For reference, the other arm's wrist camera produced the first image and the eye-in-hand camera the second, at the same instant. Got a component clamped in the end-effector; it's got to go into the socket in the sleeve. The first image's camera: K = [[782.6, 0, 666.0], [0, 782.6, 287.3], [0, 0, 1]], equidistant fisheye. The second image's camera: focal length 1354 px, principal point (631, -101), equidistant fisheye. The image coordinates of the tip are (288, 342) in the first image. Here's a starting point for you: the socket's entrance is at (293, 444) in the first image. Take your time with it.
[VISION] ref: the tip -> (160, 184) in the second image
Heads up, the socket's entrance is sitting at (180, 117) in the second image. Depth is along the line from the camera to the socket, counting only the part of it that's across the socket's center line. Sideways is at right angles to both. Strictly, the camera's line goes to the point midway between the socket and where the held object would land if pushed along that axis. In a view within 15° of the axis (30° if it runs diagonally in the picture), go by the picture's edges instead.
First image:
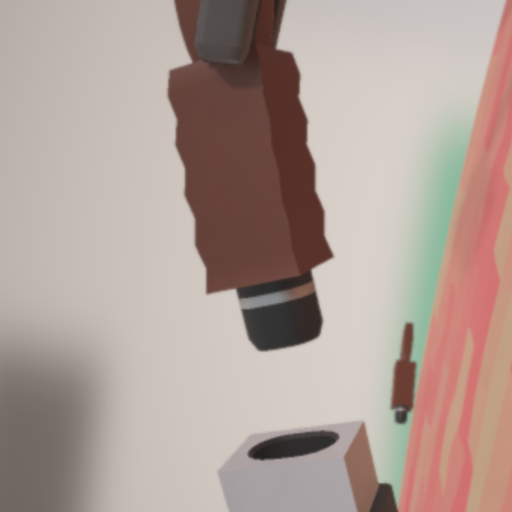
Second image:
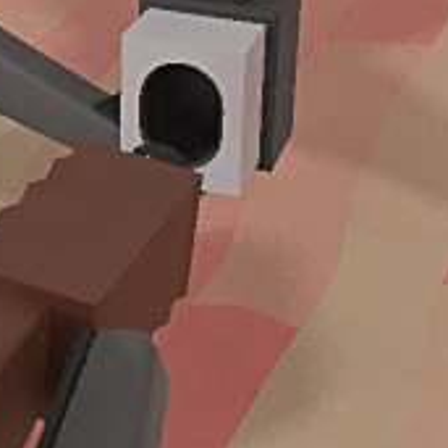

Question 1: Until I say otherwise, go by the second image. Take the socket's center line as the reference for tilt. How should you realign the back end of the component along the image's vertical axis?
Tilt it down
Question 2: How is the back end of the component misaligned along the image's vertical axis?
Tilted up
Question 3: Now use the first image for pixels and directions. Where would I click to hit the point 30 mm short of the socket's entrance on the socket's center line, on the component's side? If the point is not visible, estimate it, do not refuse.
(248, 215)
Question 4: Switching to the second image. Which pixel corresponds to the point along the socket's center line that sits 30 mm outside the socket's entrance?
(92, 237)
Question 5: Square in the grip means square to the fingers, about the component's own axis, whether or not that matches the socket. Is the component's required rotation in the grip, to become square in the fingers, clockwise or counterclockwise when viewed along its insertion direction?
Counterclockwise
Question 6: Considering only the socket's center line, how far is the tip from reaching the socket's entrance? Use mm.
13 mm
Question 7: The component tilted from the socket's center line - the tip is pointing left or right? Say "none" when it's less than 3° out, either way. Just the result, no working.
none
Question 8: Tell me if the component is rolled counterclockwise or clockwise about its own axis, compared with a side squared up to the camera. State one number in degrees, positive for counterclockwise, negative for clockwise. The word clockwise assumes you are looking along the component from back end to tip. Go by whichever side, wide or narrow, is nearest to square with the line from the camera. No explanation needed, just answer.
29
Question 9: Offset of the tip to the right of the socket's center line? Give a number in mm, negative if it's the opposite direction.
1
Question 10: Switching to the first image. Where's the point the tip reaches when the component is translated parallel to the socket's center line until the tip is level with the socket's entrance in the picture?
(309, 438)
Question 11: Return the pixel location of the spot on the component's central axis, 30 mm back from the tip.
(240, 111)
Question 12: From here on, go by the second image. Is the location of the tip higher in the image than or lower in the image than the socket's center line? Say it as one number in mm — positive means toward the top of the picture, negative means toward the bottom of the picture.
-2
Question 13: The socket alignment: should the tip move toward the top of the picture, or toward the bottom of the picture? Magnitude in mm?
up, 2 mm
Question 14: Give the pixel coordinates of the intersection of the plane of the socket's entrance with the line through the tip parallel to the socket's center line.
(194, 135)
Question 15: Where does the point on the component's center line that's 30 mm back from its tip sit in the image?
(51, 313)
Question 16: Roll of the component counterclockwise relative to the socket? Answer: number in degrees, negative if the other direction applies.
-6
